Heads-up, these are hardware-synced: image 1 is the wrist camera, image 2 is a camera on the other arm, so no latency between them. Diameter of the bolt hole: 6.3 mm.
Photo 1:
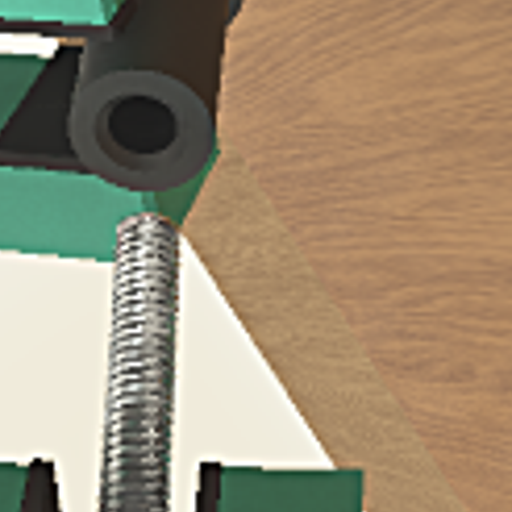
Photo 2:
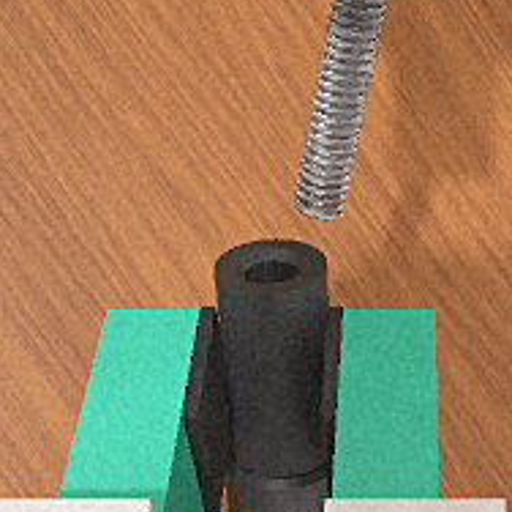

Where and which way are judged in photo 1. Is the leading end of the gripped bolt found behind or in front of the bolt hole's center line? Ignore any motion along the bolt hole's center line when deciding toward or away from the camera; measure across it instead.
Behind
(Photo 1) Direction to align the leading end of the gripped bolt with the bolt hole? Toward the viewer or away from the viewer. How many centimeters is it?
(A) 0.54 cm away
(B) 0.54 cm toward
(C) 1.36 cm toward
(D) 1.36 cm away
B
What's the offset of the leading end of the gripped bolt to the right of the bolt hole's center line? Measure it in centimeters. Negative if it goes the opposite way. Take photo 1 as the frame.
0.20
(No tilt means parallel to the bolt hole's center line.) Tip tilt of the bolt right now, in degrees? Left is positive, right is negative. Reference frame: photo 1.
+4°
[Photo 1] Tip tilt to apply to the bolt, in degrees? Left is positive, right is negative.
-4°
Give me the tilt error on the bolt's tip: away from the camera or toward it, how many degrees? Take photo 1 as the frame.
Toward the camera, 12°
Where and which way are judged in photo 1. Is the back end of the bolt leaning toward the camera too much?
No
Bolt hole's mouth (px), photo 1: [141, 132]
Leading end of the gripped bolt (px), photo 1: [149, 232]
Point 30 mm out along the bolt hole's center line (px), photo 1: [105, 354]
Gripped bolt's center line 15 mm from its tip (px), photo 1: [141, 369]
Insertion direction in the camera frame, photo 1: [0.02, -0.72, 0.69]
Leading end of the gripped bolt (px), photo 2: [317, 208]
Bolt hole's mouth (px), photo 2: [270, 265]
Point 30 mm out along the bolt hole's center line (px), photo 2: [250, 6]
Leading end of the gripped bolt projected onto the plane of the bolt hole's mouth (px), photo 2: [320, 263]
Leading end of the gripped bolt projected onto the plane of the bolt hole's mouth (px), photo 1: [155, 184]
